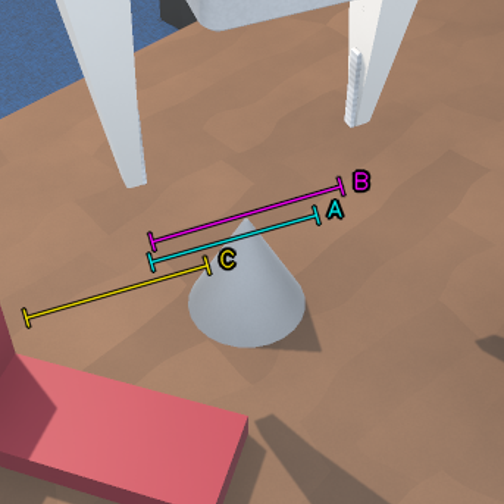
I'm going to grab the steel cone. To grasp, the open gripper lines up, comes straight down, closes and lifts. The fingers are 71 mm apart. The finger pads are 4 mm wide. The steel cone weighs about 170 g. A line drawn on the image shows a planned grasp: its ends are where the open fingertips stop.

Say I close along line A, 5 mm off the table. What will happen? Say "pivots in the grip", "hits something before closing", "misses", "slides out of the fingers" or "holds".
misses
